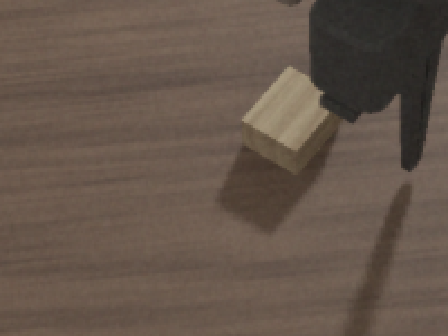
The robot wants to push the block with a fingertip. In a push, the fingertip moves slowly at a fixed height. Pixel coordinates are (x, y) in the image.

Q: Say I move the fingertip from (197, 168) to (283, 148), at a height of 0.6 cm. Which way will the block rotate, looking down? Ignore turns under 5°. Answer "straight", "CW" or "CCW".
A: CCW
